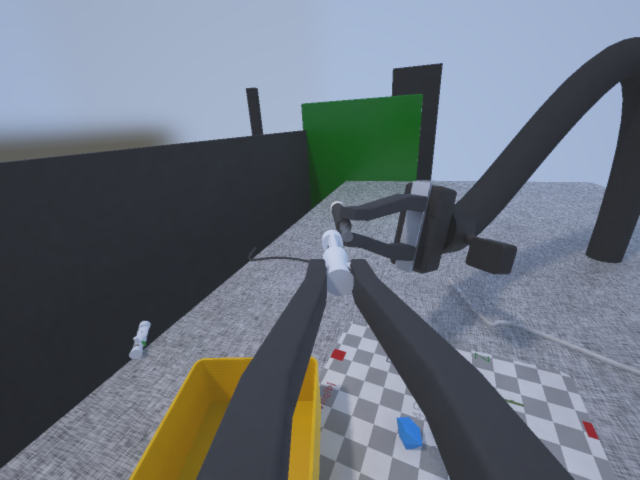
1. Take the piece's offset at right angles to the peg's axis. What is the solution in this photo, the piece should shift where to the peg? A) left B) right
B
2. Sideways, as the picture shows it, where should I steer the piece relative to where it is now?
Further right
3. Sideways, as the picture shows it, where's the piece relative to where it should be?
Too far left
